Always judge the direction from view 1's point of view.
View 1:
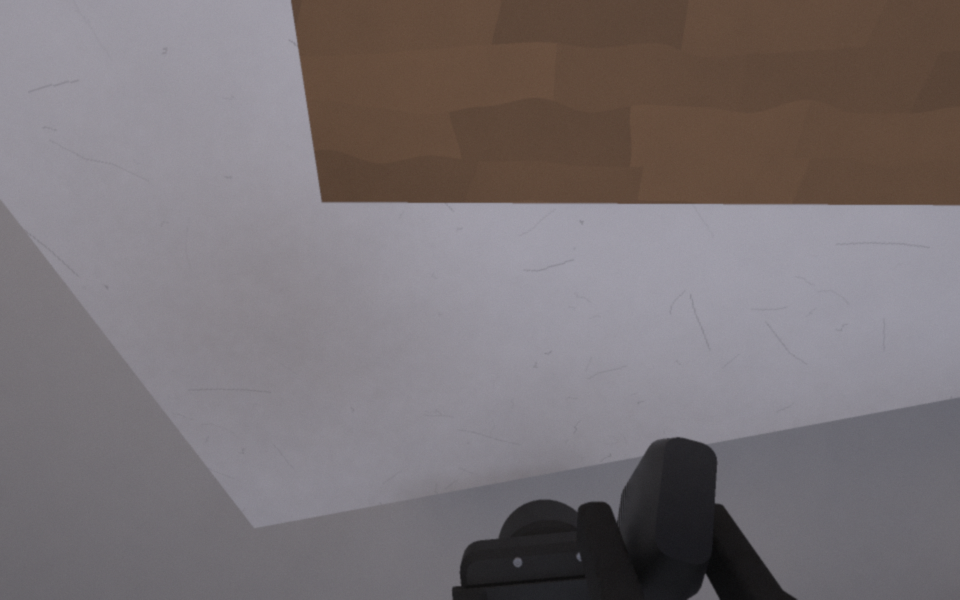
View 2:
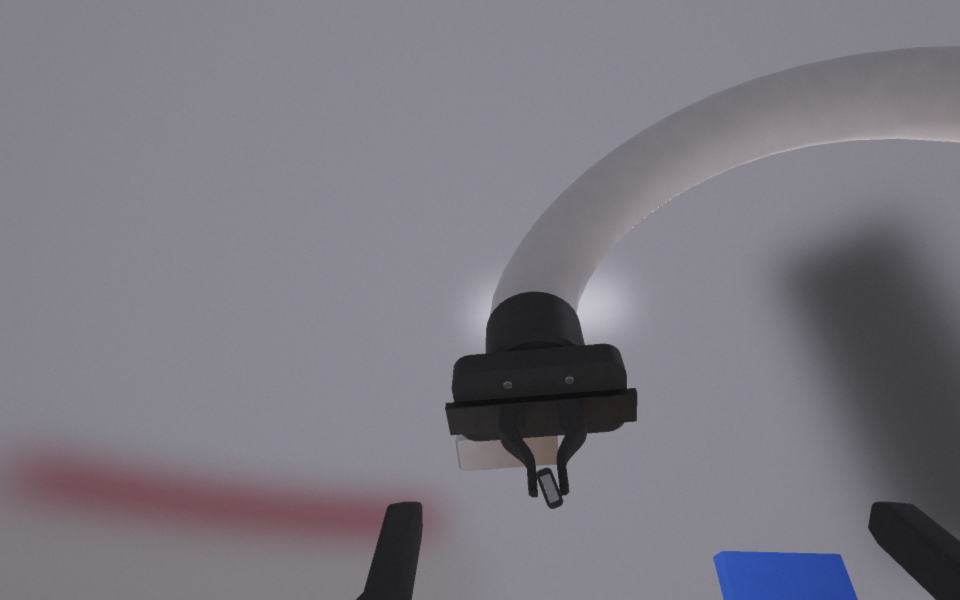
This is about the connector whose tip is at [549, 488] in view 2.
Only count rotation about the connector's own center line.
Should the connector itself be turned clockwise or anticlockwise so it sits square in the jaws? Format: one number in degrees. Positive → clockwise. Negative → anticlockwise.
-17
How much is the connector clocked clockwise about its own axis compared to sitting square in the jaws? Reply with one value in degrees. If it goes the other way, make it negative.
17
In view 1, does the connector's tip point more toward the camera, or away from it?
away
